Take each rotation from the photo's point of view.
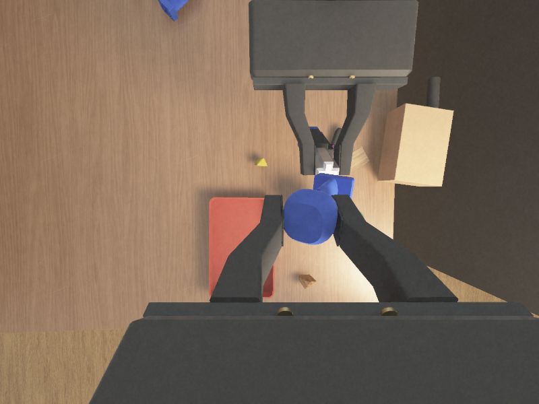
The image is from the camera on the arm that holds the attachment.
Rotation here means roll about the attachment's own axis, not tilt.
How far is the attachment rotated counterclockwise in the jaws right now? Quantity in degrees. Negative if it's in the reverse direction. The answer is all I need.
-3
